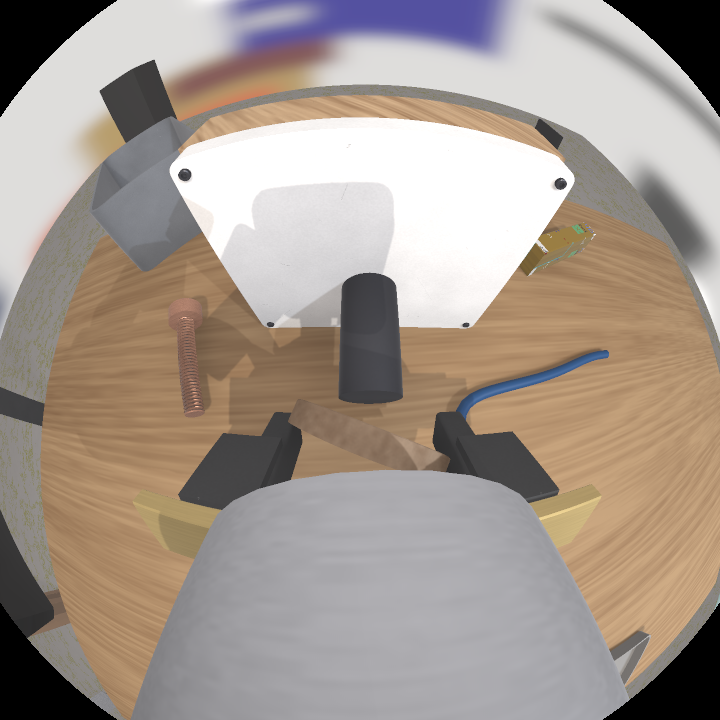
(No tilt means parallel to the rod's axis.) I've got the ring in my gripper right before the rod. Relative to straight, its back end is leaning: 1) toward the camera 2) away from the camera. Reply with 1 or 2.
2
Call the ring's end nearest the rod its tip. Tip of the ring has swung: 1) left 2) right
2
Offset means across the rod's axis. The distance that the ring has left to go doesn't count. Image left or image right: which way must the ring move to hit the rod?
Image left
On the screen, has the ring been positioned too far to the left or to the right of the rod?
It has been positioned too far to the right.
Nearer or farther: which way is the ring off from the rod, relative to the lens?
Nearer
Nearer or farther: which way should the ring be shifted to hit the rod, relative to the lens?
Farther
